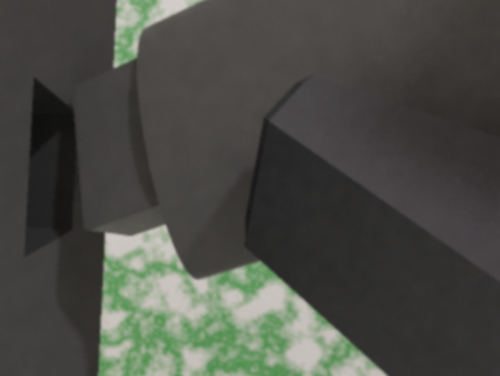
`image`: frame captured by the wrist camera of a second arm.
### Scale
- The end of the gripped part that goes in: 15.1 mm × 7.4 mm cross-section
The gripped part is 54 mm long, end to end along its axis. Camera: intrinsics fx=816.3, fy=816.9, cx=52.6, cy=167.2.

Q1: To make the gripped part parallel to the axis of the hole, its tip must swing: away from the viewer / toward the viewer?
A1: Away

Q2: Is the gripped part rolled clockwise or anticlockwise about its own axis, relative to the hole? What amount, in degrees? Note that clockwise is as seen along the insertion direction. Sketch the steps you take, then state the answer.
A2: Across its tip, its midline runs from [92, 111] to [105, 240]
Matched to the hole, that would run from [79, 103] to [119, 244]
So it's rolled about 21° clockwise
Answer: 21° clockwise

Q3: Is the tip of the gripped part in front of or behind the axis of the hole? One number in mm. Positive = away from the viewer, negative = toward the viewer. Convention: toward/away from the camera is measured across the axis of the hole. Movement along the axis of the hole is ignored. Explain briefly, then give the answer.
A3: Tip at [98, 172], hole at [53, 169]
Gap along the axis ≈ 3.7 mm
Pushed straight in, it lands at [64, 171]
Its miss has a component of 11.4 px away from the viewer
Scale that way ≈ 5.66 px/mm
Offset = 11.4 / 5.66 = 2.0 mm
Answer: 2.0

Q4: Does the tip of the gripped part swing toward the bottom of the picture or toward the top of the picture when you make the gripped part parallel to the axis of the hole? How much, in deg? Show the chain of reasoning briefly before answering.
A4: Tip at [98, 172]
30 mm back along its center line: [438, 39]
If it were straight, that would be at [462, 183]
The difference has a component of 145.9 px toward the top of the picture
At about 13.63 px/mm, that's 145.9 / 13.63 = 10.7 mm
Its tail end leans asin(10.7 / 30) = 21° that way, so its tip points toward the bottom of the picture
Answer: 21° up
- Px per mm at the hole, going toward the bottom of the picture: 10.9
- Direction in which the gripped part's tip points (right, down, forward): [-0.82, 0.33, 0.47]
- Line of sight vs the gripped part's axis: 65°
